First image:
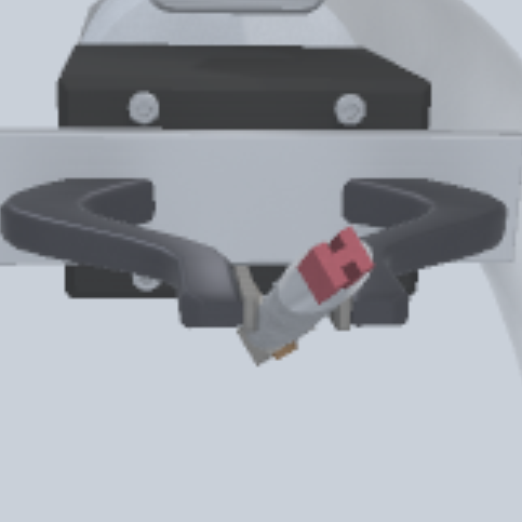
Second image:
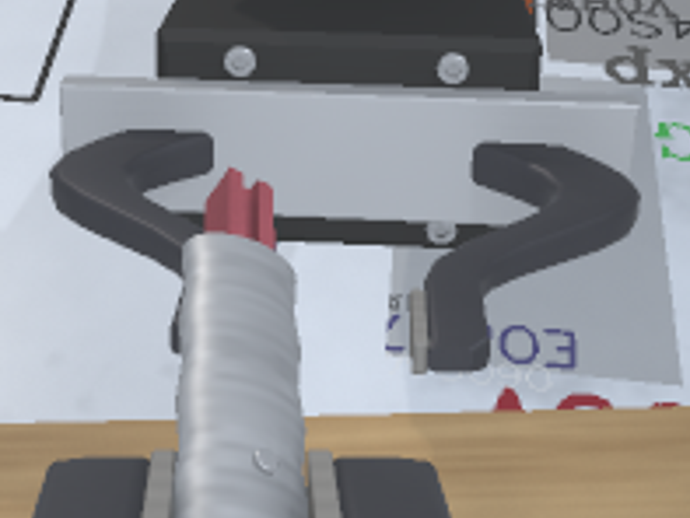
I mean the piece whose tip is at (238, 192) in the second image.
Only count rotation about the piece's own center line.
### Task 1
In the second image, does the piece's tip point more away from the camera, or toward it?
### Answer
away

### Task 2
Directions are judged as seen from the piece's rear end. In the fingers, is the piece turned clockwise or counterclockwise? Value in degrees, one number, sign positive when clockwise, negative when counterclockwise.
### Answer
30

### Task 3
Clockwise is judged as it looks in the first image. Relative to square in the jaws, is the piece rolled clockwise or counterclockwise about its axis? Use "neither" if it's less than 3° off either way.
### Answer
counterclockwise

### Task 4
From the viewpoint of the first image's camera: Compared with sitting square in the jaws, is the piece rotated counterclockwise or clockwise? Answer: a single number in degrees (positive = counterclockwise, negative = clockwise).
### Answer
30
